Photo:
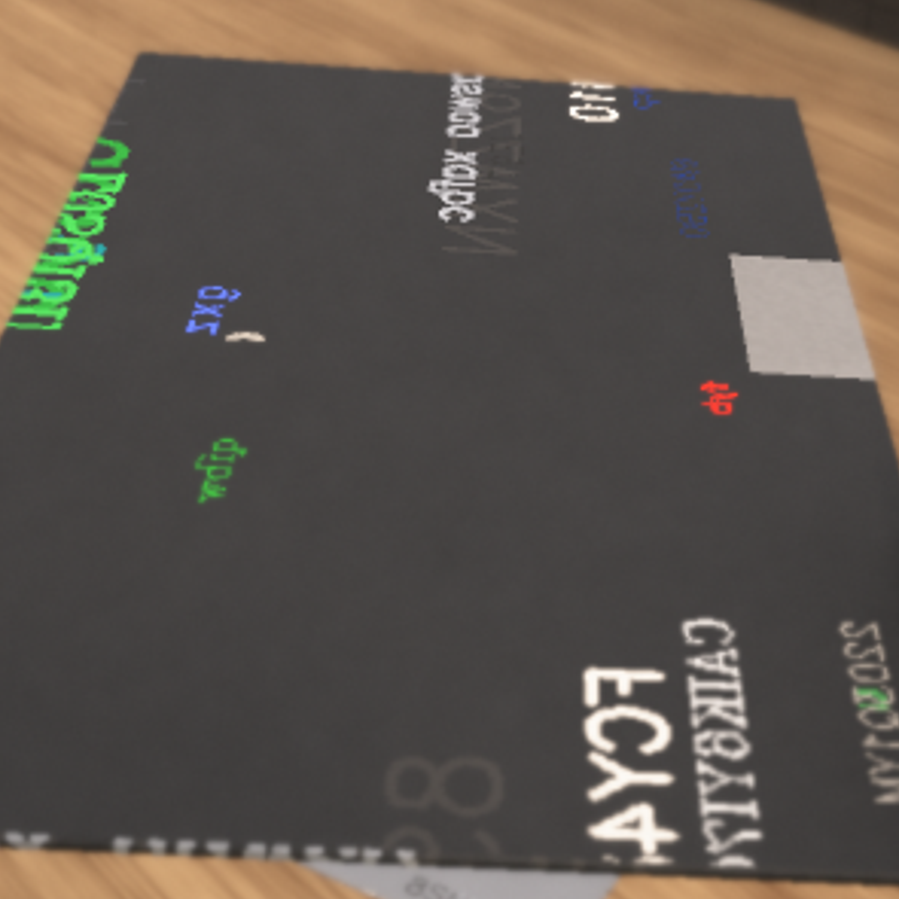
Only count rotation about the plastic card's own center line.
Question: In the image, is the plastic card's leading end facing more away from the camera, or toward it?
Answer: away

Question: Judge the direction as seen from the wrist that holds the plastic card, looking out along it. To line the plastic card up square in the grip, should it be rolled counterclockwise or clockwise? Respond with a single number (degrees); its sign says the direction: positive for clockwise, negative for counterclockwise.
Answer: -6

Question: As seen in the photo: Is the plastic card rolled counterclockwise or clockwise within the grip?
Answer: clockwise

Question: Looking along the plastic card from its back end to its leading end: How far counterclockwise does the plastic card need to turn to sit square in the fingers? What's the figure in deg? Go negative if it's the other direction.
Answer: 6
